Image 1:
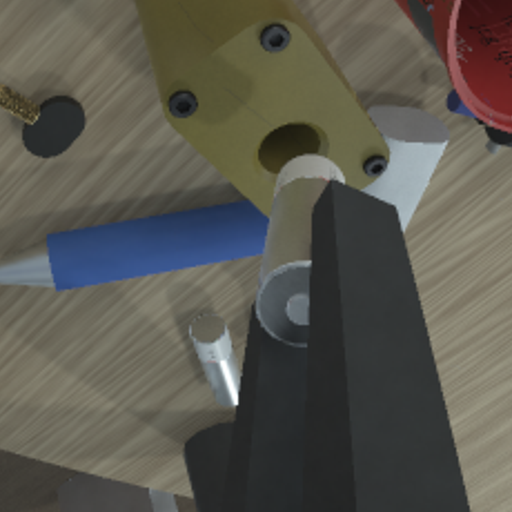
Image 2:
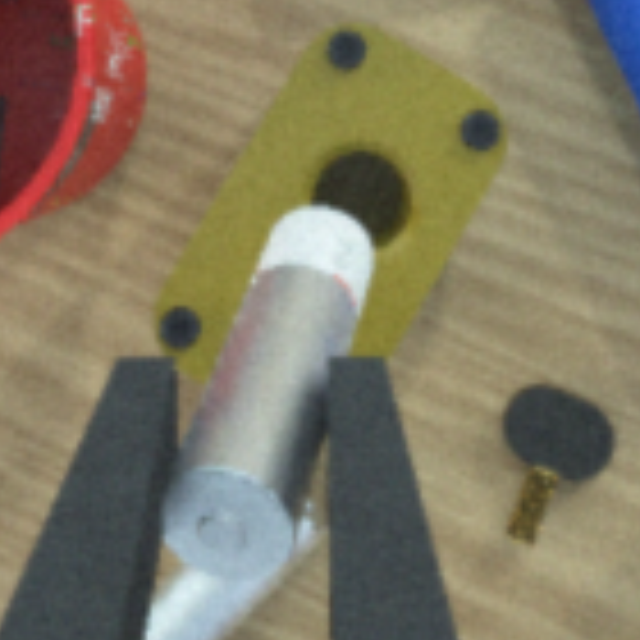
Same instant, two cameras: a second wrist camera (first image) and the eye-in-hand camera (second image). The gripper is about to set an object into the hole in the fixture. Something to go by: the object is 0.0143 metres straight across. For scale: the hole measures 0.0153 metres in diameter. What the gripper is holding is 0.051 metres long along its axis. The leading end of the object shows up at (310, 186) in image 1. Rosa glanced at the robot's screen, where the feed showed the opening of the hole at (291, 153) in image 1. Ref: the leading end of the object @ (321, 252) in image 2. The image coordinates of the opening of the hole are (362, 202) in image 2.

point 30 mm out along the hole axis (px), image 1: (333, 244)
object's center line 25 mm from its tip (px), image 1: (308, 236)
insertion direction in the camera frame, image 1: [-0.32, -0.66, 0.68]
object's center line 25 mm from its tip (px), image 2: (280, 368)
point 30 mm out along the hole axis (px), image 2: (371, 215)
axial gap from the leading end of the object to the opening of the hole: 20.5 mm
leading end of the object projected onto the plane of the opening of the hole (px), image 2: (320, 239)
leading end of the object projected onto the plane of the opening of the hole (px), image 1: (282, 127)
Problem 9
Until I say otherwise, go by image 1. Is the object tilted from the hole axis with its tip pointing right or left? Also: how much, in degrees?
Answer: 10 degrees right
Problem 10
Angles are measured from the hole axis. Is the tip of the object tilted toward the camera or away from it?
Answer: away
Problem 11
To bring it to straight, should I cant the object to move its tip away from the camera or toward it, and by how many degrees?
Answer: Tip toward the camera, 28°
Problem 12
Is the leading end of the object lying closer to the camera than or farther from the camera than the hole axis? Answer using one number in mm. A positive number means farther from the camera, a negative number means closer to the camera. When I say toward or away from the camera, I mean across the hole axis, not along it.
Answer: -8.4
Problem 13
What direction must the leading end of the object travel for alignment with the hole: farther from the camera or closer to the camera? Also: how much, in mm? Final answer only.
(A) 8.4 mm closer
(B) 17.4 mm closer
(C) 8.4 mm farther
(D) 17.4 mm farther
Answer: C
